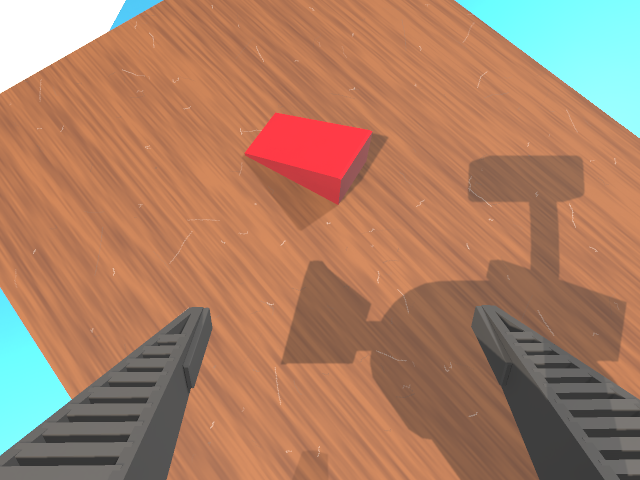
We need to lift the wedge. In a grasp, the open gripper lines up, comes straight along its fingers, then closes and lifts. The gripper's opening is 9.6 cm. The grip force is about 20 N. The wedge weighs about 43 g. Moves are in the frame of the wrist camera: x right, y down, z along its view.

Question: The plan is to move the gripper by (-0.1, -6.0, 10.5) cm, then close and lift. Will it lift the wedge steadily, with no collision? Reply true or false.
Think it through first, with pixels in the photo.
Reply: Open fingertips: (253, 188) and (410, 188)
Their height above the table: 1.0 cm
Way in: clear.
The fingers overlap it by 1.2 cm from their tips.
They only catch its edge, so the first finger pushes it aside.
Answer: false
